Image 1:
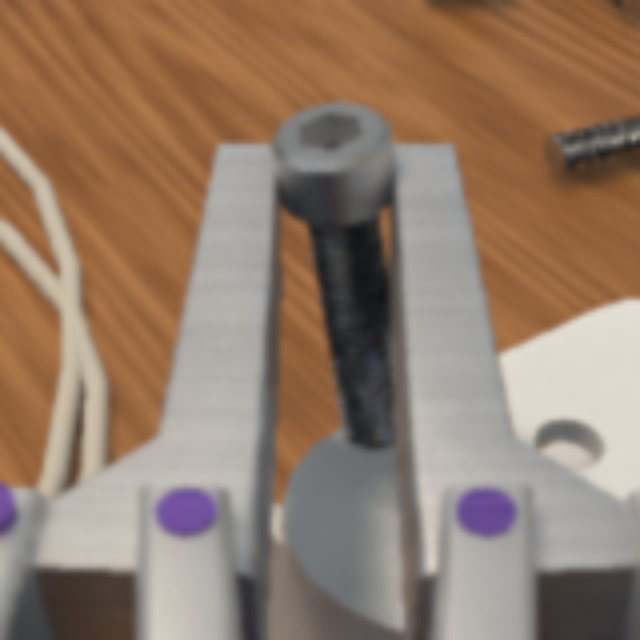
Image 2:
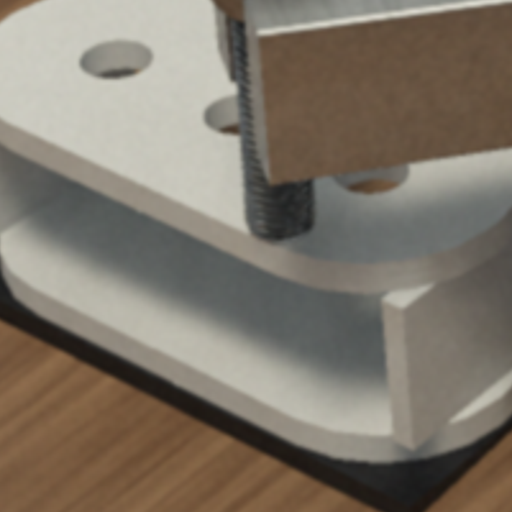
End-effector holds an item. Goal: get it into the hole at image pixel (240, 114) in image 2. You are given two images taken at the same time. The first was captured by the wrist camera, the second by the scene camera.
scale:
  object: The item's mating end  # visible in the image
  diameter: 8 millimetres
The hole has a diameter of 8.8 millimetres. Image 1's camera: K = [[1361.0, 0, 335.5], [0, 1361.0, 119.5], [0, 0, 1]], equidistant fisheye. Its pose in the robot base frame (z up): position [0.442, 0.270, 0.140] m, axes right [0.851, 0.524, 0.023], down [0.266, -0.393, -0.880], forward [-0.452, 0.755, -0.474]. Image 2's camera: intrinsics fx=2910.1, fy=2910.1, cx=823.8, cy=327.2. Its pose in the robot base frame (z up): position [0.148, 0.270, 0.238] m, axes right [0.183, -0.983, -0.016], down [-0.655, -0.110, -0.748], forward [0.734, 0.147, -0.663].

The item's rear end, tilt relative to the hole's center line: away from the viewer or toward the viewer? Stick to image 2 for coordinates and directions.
Toward

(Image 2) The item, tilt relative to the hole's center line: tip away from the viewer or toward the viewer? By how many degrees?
Away, 11°

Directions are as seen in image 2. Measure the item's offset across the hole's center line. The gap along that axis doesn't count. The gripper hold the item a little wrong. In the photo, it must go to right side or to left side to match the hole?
Left side

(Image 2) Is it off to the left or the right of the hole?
right

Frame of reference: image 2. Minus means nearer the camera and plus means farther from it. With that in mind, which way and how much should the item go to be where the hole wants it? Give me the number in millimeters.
+24 mm
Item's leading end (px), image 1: [375, 429]
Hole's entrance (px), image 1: [569, 444]
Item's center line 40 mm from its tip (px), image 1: [333, 152]
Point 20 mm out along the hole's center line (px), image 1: [600, 319]
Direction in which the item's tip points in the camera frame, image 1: [0.13, 0.84, 0.53]
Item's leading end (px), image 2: [280, 220]
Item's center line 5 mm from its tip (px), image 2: [278, 189]
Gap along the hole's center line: 1 mm
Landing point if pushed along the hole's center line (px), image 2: [281, 226]
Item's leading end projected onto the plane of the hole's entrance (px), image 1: [375, 434]

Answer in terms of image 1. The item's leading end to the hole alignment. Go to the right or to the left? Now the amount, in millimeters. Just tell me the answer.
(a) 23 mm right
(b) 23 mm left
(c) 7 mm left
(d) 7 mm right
a
